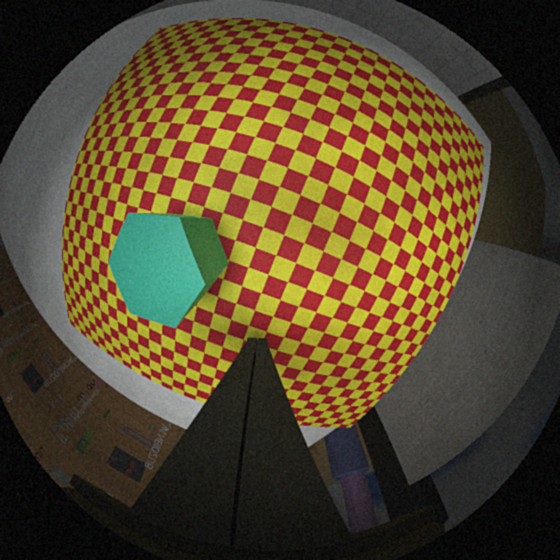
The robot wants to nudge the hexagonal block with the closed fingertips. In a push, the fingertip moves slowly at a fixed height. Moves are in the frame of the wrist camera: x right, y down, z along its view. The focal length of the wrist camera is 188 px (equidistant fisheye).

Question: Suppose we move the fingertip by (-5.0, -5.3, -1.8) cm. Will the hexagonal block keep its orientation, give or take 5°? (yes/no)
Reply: no
